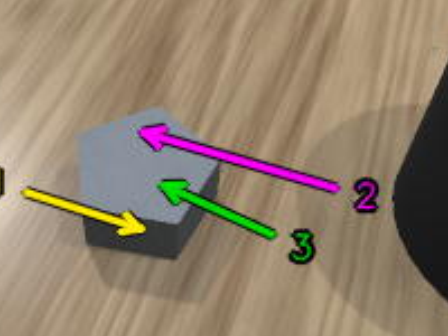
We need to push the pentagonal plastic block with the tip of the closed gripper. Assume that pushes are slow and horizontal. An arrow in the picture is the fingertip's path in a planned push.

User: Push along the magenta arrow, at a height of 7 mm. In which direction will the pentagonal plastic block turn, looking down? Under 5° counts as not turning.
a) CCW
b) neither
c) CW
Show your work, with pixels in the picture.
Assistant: The push goes from [335, 188] to [143, 132].
In the picture, it goes mostly left.
The center of mass is at [143, 183].
The push's line passes above the center of mass.
Pushing left, above the center of mass, turns it counterclockwise.
Answer: a
